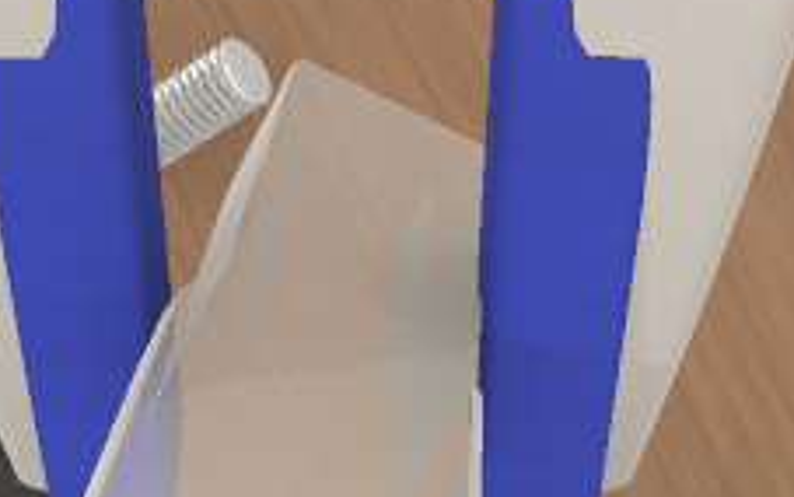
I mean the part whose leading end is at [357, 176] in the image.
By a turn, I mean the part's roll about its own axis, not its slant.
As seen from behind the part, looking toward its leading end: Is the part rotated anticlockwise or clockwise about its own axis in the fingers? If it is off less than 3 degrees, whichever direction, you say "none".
Clockwise

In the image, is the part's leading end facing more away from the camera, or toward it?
Away
